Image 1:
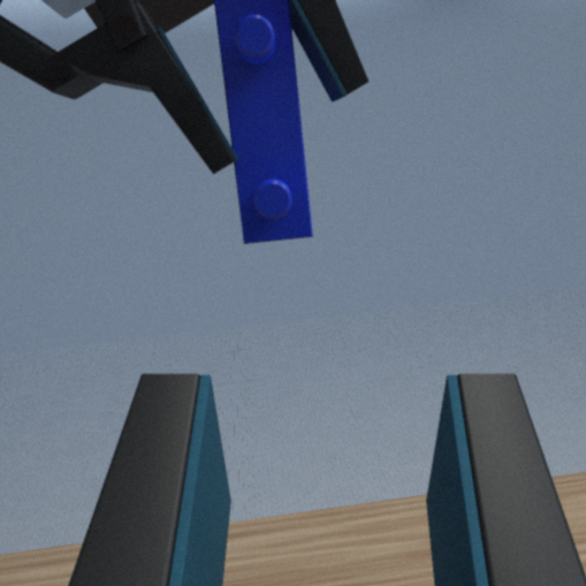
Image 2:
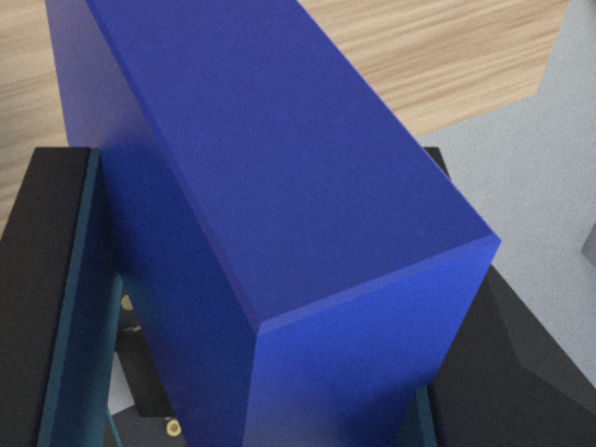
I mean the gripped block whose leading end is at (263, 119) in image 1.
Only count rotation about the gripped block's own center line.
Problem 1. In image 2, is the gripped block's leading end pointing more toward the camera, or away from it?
Away
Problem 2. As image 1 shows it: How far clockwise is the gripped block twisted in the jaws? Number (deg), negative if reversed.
+24
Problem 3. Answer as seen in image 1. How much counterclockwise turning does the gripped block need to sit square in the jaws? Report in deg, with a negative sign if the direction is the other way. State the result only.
+24
